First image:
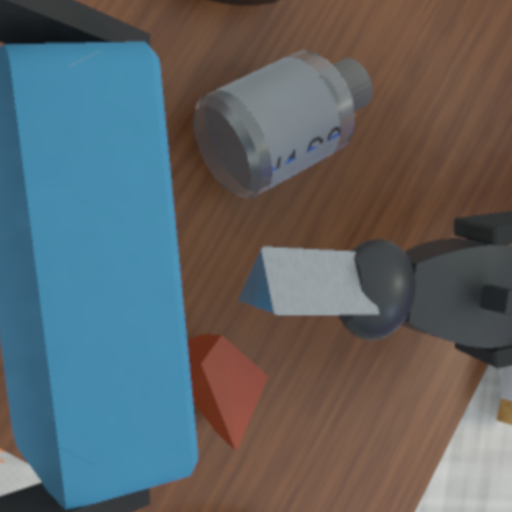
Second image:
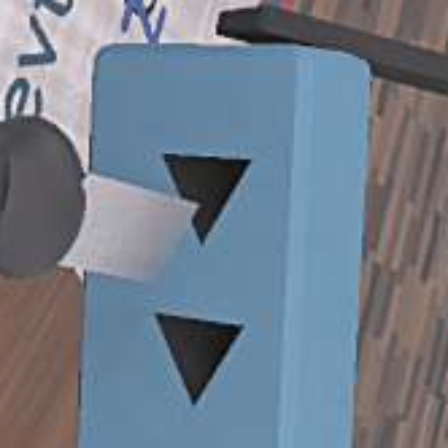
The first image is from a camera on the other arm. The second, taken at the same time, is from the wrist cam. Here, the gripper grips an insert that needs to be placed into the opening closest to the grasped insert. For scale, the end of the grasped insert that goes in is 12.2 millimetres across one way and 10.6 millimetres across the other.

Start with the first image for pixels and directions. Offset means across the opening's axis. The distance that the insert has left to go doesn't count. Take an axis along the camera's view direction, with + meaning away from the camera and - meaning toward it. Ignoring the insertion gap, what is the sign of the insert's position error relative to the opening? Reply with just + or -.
-
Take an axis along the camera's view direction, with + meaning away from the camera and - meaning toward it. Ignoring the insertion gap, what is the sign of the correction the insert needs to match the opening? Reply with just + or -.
+
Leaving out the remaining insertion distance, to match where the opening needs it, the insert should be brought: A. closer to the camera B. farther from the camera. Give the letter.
B
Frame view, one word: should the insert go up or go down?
down
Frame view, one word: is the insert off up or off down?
up
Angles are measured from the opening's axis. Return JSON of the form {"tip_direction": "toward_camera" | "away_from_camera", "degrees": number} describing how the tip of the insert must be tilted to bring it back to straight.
{"tip_direction": "away_from_camera", "degrees": 8}
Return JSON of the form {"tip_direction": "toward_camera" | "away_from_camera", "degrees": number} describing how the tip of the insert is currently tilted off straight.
{"tip_direction": "toward_camera", "degrees": 8}
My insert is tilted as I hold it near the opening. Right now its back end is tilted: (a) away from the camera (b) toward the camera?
a
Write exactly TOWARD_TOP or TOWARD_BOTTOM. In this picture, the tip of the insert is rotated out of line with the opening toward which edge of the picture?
TOWARD_TOP
